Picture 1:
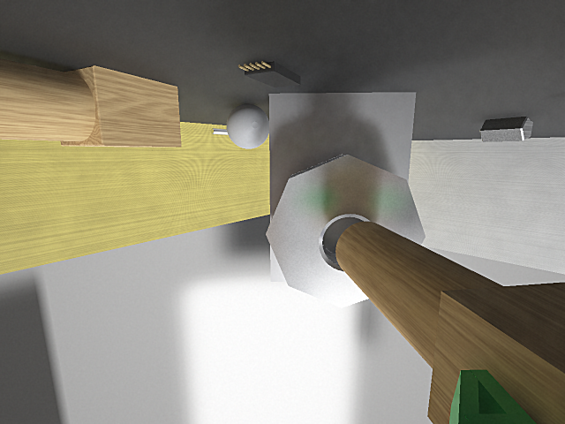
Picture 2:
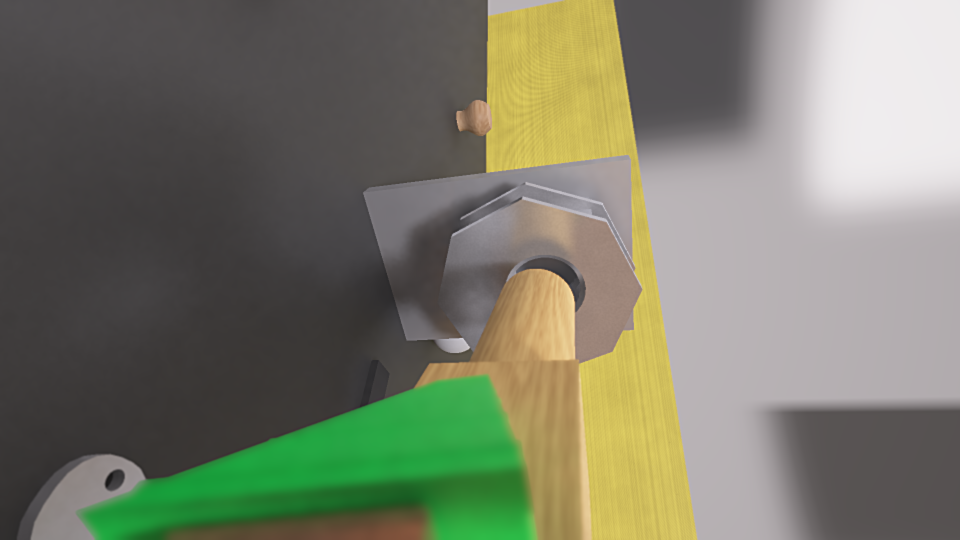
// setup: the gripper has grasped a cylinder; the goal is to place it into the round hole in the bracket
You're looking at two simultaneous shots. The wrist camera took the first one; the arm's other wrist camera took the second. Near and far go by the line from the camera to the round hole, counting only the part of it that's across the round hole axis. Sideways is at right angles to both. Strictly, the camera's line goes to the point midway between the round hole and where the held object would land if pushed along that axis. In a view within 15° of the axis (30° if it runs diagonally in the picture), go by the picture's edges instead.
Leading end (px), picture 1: x=363, y=249
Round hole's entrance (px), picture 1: x=349, y=243
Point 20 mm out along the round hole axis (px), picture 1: x=356, y=256
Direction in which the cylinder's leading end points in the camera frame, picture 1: [-0.14, -0.19, 0.97]
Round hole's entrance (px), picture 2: x=545, y=290
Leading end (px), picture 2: x=536, y=304
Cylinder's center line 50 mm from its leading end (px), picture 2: x=521, y=372
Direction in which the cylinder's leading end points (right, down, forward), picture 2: [0.20, -0.29, 0.94]
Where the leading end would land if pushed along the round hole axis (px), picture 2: x=538, y=282
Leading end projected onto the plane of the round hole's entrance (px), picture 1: x=356, y=239

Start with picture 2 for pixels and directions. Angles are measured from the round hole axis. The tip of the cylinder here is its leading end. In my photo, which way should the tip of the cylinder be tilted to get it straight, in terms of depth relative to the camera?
Toward the camera

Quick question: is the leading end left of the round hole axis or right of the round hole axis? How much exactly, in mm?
Left, 3.0 mm

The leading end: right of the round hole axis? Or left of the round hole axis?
Left

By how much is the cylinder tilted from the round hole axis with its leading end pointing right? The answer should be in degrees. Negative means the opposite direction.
2.5

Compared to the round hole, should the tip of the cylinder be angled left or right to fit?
Left.

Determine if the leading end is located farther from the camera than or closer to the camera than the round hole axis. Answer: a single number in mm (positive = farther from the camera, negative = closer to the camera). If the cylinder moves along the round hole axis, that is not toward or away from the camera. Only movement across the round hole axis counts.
-3.5

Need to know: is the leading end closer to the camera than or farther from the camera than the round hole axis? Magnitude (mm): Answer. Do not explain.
Closer, 3.5 mm

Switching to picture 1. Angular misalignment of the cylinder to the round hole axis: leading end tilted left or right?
Left
